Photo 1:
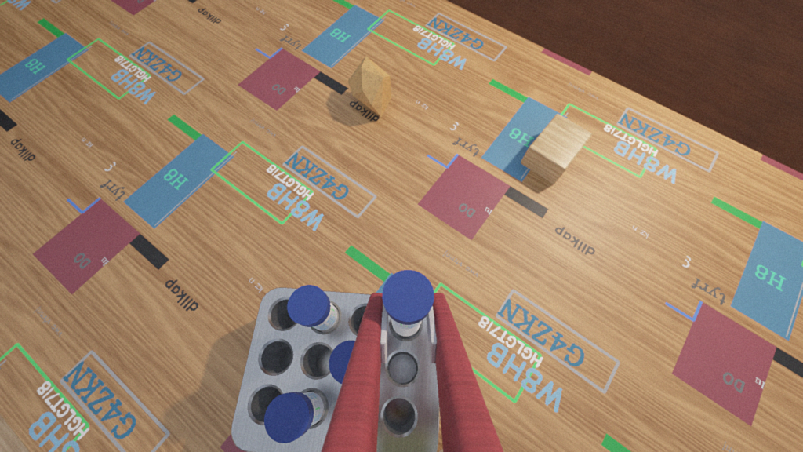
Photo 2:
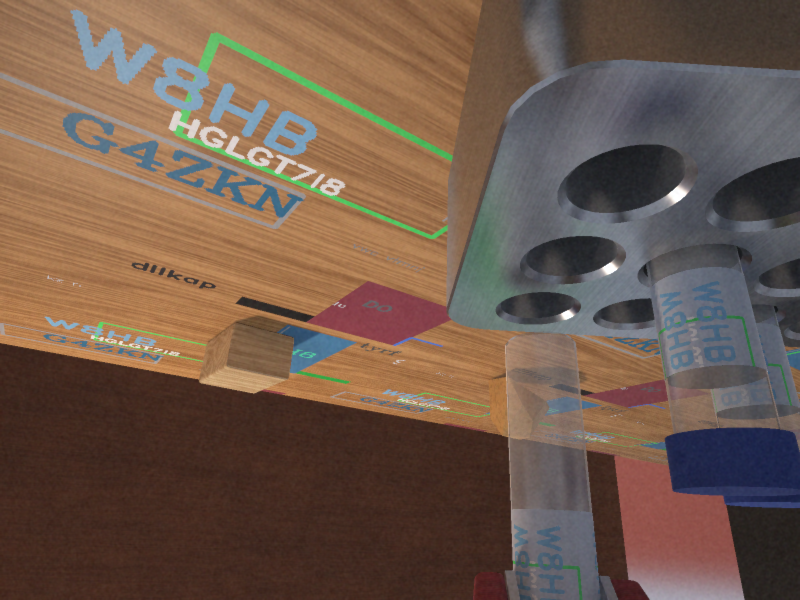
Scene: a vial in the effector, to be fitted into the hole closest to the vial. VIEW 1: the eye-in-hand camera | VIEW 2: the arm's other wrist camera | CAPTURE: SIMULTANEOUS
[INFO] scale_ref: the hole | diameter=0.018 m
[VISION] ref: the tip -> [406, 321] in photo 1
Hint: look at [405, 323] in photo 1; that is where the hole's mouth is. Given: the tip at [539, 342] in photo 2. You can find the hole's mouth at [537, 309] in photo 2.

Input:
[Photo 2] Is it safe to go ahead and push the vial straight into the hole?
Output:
Yes. It's lined up and straight, so slide it straight in.
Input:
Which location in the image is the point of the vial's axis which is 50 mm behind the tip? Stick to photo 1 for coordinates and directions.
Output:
[407, 307]
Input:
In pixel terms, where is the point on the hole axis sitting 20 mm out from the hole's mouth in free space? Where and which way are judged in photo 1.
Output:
[406, 319]
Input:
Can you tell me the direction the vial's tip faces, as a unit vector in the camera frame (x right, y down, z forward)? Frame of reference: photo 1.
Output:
[0.00, 0.39, 0.92]
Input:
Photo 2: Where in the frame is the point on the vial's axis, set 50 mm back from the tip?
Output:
[554, 574]
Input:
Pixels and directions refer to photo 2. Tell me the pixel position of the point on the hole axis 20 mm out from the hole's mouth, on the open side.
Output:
[542, 388]
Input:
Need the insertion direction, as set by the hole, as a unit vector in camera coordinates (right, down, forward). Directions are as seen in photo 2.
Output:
[0.05, -0.92, 0.40]
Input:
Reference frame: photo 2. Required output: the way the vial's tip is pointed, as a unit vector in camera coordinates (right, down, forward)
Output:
[0.05, -0.92, 0.40]
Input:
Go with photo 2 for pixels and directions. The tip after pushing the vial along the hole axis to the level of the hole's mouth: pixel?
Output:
[537, 309]
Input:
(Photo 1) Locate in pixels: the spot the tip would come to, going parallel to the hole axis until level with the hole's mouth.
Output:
[405, 323]
